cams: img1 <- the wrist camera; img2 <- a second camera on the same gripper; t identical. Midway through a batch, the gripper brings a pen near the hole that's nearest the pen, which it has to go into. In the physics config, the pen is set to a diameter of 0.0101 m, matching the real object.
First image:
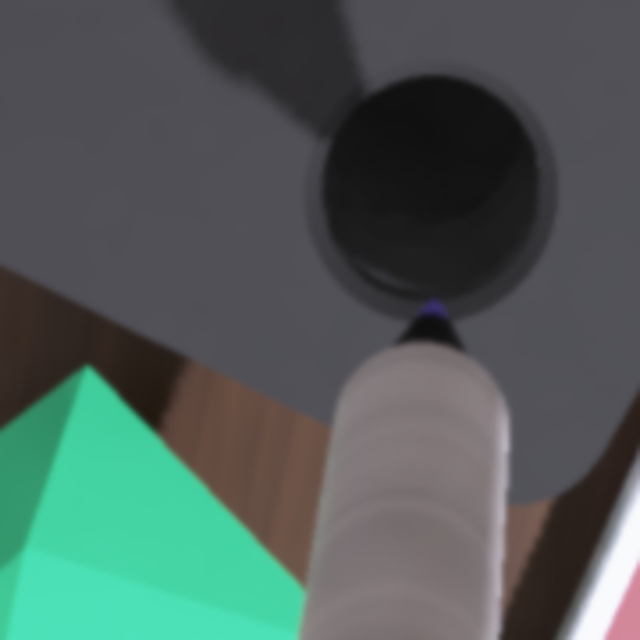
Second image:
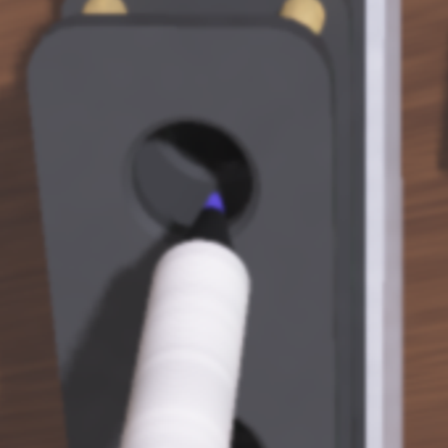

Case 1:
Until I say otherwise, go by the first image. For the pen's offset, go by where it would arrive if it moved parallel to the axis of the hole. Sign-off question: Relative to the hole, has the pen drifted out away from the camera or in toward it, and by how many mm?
Out away from the camera, 4.7 mm

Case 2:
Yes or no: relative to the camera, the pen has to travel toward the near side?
Yes

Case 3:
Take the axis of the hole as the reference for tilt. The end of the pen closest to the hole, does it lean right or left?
It leans right.

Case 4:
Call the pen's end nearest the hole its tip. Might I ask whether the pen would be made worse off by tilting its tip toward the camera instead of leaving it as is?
Yes
